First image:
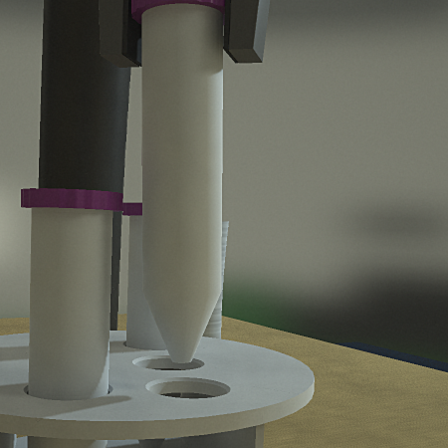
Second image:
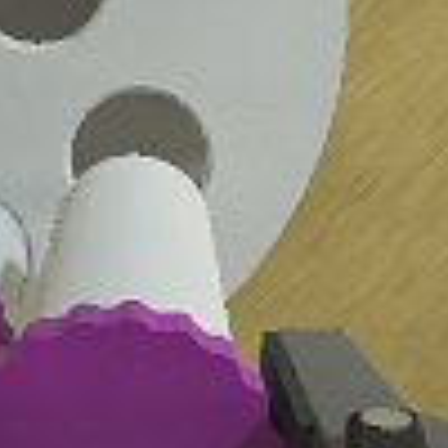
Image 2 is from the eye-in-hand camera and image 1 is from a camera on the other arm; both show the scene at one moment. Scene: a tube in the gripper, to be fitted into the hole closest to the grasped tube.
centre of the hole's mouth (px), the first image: (188, 387)
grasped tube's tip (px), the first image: (181, 361)
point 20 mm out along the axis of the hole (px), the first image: (189, 335)
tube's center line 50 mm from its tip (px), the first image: (182, 225)
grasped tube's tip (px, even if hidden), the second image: (134, 199)
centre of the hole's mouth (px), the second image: (138, 161)
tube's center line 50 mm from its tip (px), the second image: (130, 267)
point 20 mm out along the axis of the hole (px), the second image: (140, 178)
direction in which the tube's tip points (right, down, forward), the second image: [0.01, -0.32, 0.95]
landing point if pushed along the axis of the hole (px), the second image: (134, 188)
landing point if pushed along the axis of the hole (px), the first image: (180, 390)
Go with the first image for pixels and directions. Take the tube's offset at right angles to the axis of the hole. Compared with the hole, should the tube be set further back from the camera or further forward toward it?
Further back
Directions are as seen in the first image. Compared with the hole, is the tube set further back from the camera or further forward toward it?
Further forward
